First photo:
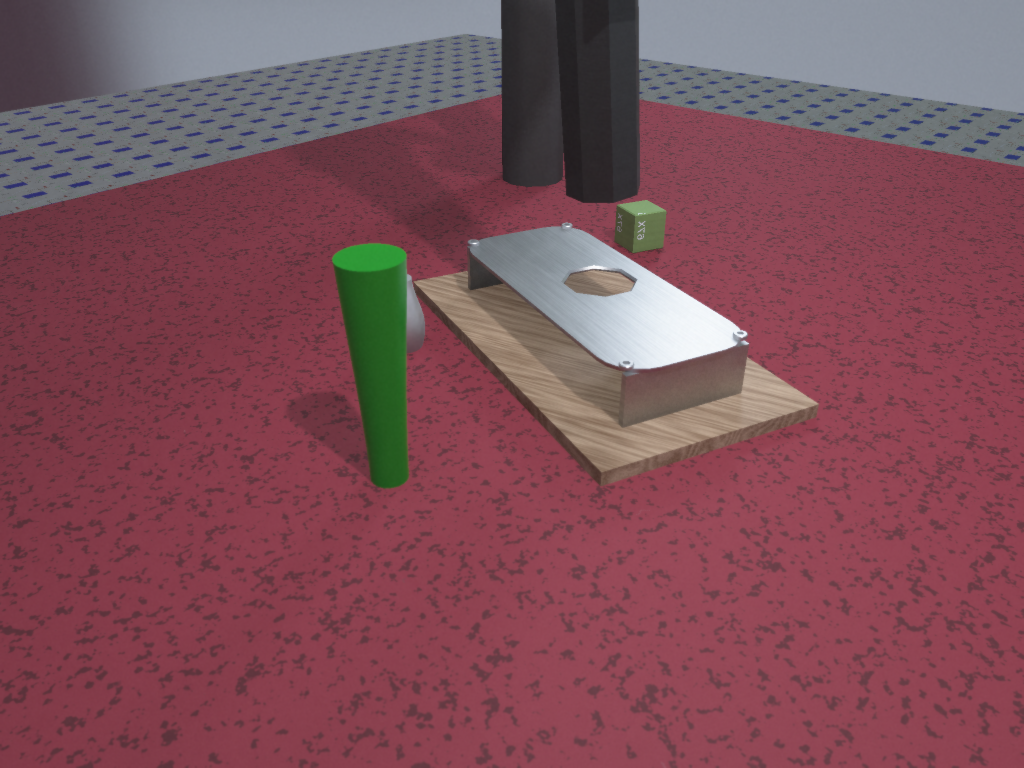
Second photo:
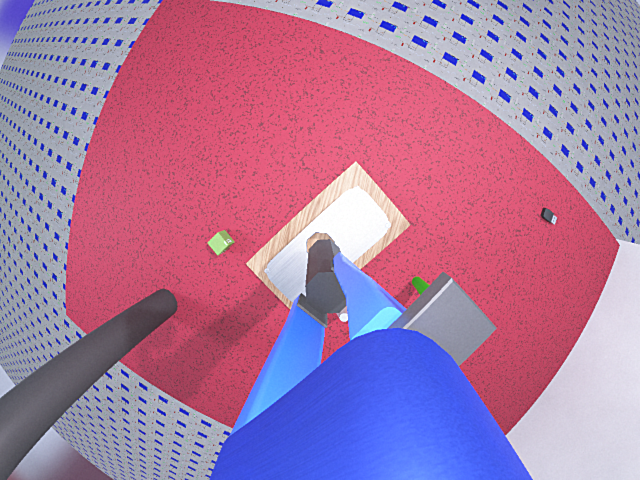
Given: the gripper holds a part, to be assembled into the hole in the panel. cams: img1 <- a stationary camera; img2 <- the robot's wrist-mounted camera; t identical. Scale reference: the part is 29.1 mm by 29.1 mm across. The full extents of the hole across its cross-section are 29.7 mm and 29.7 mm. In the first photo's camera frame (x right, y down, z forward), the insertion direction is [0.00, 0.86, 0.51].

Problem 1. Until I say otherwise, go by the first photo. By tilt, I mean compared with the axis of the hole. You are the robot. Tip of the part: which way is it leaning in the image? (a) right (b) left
a
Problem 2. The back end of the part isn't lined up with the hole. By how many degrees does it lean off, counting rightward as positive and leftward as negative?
-5°
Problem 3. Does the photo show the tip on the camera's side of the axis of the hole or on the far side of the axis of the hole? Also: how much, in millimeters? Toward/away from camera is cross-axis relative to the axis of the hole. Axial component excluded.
camera's side, 5.8 mm
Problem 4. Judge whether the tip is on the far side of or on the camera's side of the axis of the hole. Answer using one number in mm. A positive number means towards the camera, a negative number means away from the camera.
5.8
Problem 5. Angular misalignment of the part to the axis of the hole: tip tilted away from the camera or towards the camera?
away
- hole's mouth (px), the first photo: [599, 280]
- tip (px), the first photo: [603, 189]
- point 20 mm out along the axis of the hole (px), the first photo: [601, 237]
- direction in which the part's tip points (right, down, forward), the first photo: [0.09, 0.84, 0.54]
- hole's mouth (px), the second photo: [320, 246]
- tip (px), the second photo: [324, 254]
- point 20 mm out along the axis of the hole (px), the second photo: [319, 250]
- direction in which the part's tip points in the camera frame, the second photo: [-0.05, -0.24, 0.97]
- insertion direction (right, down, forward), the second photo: [0.01, -0.17, 0.98]
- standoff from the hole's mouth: 43.2 mm
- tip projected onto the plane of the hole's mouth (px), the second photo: [325, 246]
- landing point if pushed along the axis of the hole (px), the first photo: [598, 285]
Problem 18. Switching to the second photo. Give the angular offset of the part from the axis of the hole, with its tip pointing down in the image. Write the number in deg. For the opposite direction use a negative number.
-4
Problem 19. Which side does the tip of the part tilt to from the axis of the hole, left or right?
left
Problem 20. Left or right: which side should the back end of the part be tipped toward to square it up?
Left
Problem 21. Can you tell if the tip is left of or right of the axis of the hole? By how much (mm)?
right, 5.8 mm
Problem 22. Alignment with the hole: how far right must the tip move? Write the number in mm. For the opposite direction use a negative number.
-5.8
